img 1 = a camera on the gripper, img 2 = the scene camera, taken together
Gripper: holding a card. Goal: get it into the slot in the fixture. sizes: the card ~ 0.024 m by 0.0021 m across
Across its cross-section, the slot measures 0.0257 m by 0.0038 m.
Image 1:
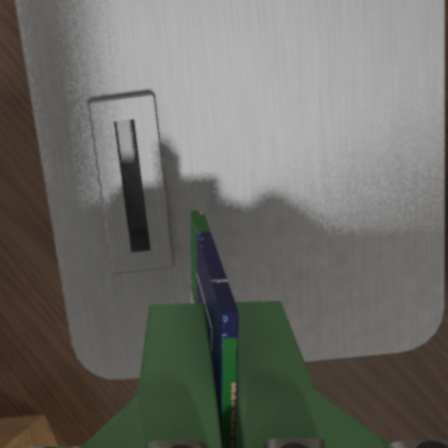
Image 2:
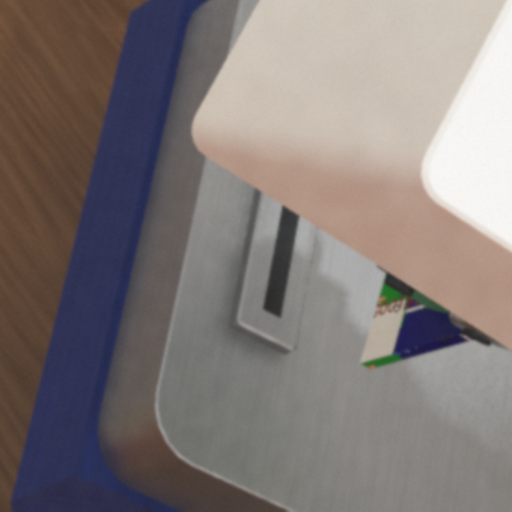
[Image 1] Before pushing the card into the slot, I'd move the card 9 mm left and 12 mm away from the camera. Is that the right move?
No. That move goes the wrong way. Tilt the card's back end 4 degrees towards the camera, pivoting on its leading end. Roll it 5 degrees counterclockwise, as seen from its back end. Shift the card 9 mm left and 12 mm towards the camera. Then push it straight in.
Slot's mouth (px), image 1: (132, 187)
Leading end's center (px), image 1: (197, 276)
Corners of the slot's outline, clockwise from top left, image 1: (113, 121), (134, 118), (150, 250), (131, 252)
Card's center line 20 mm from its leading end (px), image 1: (214, 343)
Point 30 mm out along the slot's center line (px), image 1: (133, 246)
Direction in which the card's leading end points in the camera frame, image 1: [0.01, -0.36, 0.93]
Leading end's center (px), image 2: (383, 300)
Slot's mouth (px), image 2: (284, 245)
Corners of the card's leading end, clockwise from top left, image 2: (396, 233), (406, 239), (369, 369), (359, 363)
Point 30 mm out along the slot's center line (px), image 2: (399, 188)
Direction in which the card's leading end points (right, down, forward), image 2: [-0.60, 0.32, 0.73]
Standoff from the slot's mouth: 17 mm
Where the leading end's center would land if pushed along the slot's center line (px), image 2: (317, 329)
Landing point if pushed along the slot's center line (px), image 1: (188, 239)
